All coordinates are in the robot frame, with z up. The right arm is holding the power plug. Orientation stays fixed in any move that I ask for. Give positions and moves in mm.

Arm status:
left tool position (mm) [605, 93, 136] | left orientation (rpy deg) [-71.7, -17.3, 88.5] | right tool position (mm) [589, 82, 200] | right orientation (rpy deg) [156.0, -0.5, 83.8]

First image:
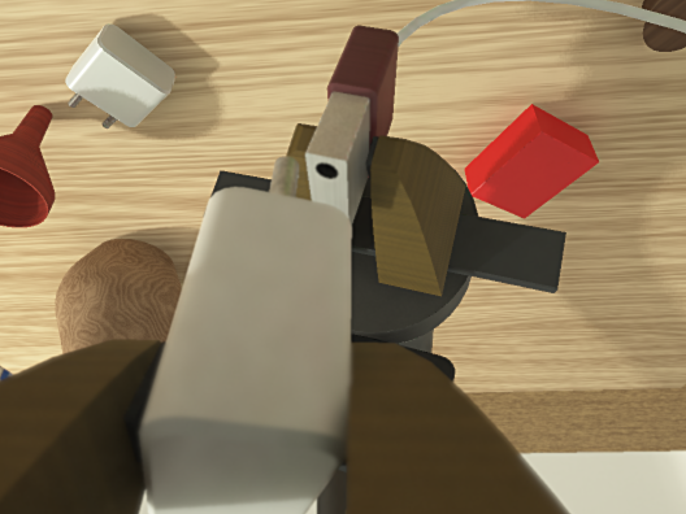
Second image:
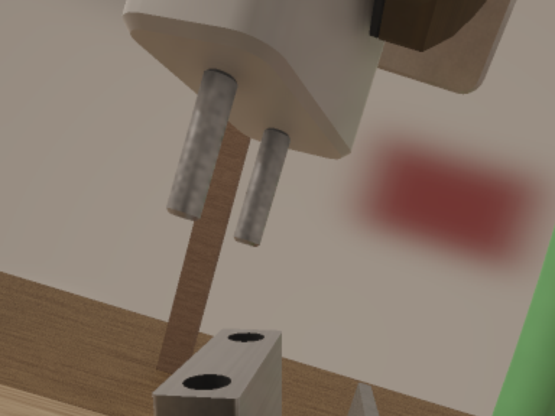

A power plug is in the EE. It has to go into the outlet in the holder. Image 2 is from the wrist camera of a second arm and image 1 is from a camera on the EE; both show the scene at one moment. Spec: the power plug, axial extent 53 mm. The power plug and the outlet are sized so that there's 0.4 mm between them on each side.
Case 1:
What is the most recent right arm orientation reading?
[156.0, -0.5, 83.8]

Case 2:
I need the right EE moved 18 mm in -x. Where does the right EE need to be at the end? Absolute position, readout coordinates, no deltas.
[571, 82, 200]
